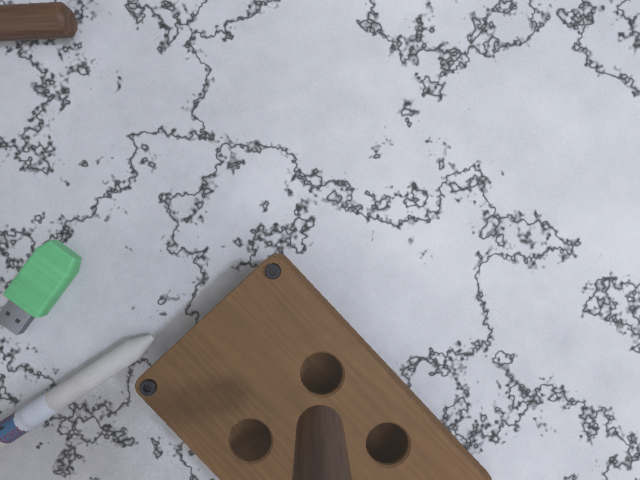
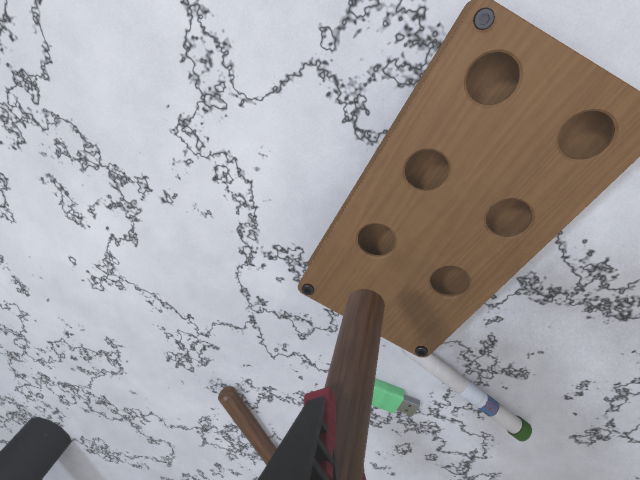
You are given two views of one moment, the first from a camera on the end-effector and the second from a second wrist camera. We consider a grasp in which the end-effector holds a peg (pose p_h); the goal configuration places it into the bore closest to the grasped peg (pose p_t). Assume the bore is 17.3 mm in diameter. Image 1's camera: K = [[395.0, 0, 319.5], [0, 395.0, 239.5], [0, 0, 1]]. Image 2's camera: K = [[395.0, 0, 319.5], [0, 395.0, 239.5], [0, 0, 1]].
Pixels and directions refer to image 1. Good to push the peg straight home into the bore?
Yes. It's lined up and straight, so guide it straight in.
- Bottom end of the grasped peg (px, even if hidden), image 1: [319, 425]
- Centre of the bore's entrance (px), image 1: [321, 374]
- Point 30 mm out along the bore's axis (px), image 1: [322, 407]
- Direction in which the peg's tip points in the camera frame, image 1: [-0.02, -0.01, 1.00]
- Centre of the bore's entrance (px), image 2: [376, 241]
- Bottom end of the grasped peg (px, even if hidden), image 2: [366, 300]
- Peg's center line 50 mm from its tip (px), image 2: [342, 421]
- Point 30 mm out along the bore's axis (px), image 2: [368, 280]
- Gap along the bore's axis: 41.1 mm
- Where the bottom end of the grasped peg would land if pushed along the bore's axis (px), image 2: [377, 243]
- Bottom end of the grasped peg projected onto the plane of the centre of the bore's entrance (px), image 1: [318, 375]

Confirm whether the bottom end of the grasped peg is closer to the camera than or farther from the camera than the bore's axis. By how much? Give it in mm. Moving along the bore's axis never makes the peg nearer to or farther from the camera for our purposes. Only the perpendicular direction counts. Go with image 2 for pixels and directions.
Farther, 0.9 mm

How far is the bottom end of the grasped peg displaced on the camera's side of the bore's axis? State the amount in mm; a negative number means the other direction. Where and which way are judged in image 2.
-0.9
